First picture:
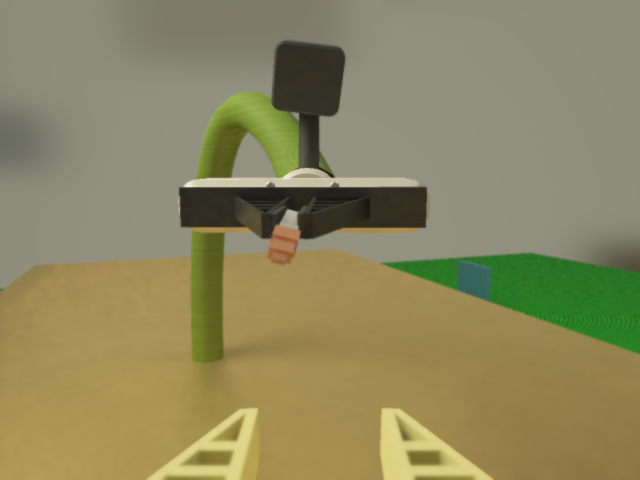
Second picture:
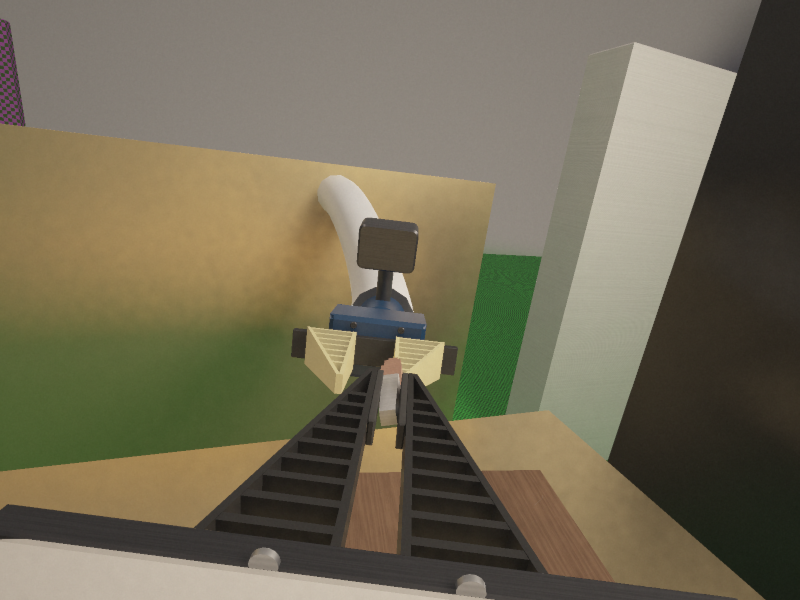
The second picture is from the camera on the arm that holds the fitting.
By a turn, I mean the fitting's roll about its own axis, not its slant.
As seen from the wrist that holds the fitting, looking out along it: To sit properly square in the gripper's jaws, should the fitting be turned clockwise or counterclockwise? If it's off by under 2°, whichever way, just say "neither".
Clockwise
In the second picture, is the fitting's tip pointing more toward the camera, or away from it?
Away
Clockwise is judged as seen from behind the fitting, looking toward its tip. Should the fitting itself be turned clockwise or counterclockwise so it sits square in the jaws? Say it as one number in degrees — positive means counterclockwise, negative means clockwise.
-15
